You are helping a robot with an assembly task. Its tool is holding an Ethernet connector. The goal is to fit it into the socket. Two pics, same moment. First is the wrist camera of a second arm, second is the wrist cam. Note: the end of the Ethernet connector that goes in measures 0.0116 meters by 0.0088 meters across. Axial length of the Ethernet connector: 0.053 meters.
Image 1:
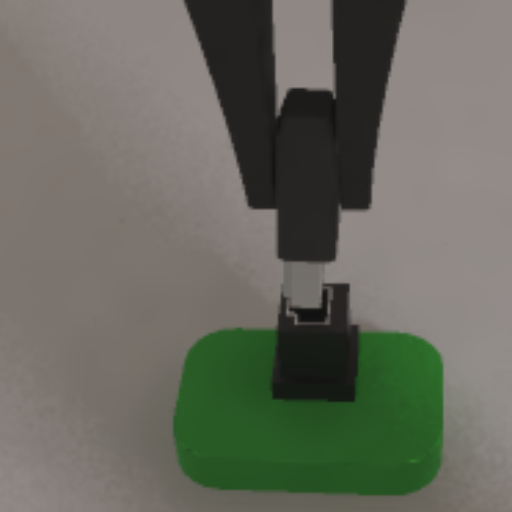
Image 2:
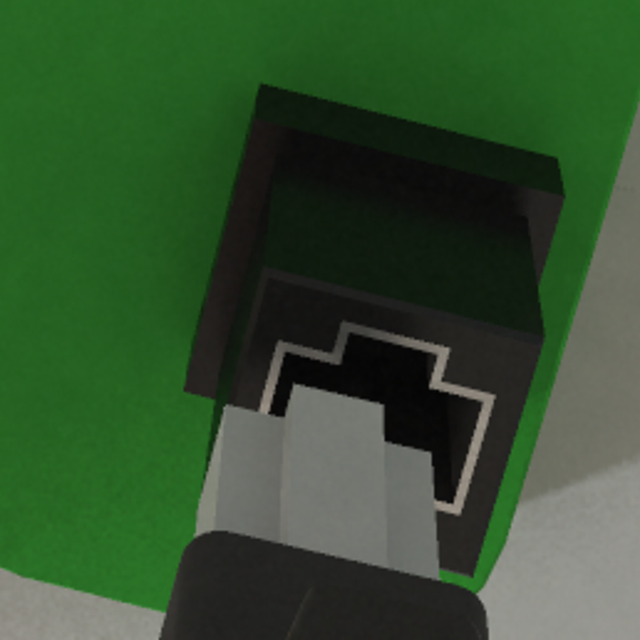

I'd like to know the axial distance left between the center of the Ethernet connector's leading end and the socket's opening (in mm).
7.5

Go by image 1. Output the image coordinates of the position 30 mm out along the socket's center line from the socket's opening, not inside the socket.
[308, 208]

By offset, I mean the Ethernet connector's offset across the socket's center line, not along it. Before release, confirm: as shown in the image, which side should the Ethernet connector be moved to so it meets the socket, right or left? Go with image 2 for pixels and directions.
Right

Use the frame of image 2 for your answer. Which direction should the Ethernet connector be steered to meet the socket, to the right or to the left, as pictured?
It should be steered to the right.

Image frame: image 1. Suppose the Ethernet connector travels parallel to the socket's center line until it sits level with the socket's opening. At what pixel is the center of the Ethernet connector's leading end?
[309, 315]

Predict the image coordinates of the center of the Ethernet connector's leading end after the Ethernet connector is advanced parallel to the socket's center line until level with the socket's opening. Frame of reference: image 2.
[318, 404]

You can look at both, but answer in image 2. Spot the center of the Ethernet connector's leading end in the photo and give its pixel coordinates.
[314, 476]

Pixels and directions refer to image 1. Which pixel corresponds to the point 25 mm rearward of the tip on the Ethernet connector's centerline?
[308, 207]

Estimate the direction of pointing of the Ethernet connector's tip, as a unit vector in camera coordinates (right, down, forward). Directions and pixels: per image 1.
[0.03, 0.75, 0.66]

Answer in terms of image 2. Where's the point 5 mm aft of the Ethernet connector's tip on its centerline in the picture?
[312, 534]

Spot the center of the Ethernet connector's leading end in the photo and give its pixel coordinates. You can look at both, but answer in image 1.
[308, 292]

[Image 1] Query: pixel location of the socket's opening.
[313, 305]

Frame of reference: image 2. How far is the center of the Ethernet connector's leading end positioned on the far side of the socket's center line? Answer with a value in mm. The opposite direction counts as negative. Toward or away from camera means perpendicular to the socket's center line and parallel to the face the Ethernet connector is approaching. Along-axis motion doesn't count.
-1.4

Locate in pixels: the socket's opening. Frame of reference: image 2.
[369, 428]
